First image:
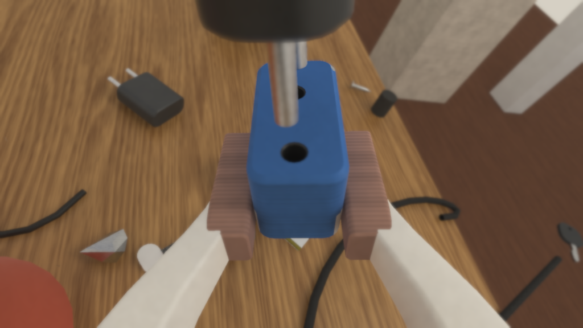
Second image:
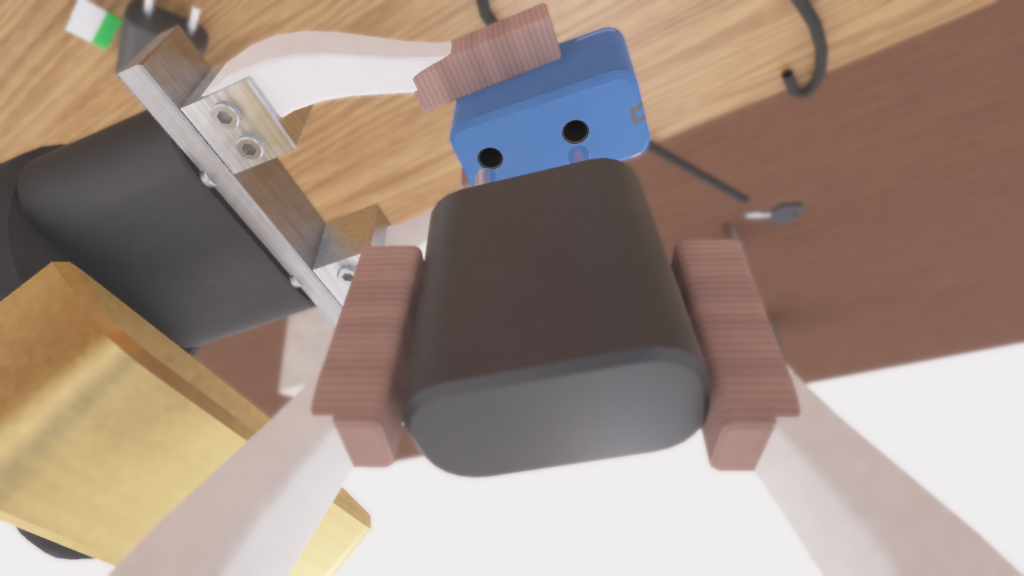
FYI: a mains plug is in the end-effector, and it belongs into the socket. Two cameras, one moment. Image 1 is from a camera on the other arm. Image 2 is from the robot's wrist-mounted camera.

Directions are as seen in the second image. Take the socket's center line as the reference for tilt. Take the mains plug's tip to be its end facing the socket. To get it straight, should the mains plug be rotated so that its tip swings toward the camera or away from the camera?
Toward the camera
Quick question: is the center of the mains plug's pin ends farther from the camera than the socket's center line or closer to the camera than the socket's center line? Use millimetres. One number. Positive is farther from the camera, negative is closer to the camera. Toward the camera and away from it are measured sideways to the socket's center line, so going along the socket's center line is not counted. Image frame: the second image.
-0.2
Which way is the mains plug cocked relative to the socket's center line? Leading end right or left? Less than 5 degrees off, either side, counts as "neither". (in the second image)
neither
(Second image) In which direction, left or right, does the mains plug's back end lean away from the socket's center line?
Right
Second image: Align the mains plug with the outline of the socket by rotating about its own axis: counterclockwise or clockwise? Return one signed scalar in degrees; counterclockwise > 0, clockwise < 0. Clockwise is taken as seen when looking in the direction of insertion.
6
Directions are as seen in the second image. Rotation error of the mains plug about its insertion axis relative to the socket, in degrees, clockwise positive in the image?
+6
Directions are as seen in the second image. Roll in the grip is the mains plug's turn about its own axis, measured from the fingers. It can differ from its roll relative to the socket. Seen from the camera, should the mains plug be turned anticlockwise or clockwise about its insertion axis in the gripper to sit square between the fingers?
Clockwise
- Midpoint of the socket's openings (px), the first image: (294,119)
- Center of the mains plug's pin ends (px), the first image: (292,90)
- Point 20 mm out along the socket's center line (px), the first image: (292,33)
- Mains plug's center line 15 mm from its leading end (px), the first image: (287,14)
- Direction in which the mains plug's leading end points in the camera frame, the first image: [0.06, 0.69, 0.72]
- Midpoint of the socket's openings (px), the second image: (532,145)
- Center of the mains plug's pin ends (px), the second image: (531,165)
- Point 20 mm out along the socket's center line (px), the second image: (532,202)
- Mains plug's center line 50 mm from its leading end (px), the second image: (549,351)
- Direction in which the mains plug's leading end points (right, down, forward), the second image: [-0.01, -0.66, 0.75]
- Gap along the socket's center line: 7.8 mm
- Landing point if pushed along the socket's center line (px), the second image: (531,144)
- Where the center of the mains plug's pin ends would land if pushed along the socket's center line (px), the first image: (293,119)
